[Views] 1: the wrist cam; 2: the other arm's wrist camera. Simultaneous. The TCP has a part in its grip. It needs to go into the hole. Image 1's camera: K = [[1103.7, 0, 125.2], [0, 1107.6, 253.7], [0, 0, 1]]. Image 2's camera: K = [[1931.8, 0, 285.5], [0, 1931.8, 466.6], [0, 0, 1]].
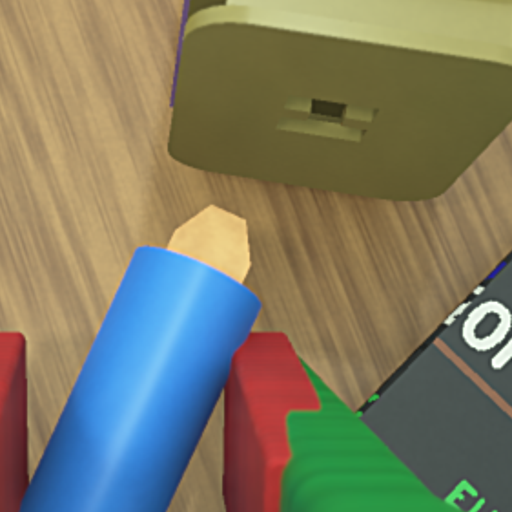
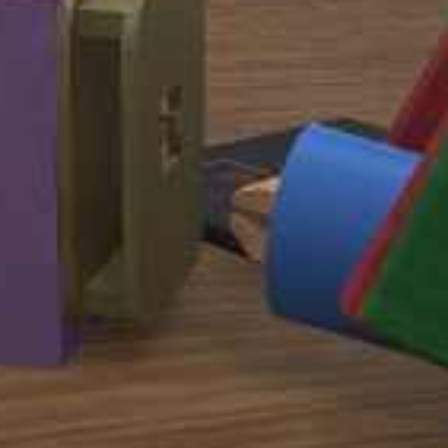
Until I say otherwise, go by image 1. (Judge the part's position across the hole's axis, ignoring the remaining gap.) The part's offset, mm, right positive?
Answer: -9 mm
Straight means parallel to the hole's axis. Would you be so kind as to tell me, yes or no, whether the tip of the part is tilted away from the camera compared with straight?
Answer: No
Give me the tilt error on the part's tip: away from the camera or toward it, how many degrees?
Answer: Toward the camera, 4.3°
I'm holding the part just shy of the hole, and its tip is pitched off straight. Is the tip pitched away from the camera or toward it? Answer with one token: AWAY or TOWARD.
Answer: TOWARD
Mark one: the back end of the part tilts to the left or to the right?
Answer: left
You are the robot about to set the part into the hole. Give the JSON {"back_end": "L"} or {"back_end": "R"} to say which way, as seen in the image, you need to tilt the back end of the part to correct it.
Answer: {"back_end": "R"}
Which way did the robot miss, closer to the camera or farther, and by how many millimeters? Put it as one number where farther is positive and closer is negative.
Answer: +5 mm
